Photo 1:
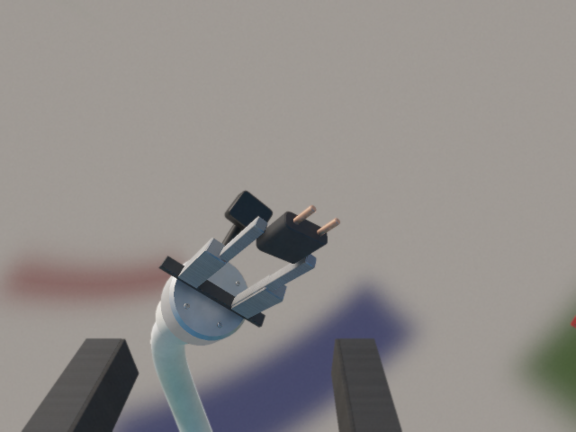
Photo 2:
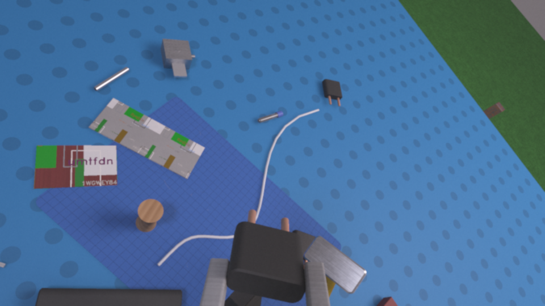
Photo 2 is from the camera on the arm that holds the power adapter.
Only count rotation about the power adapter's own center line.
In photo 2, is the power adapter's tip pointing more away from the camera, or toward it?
Away
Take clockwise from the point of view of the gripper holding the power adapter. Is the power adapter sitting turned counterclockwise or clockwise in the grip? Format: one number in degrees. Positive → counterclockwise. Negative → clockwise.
-14
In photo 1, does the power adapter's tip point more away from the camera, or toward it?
Toward
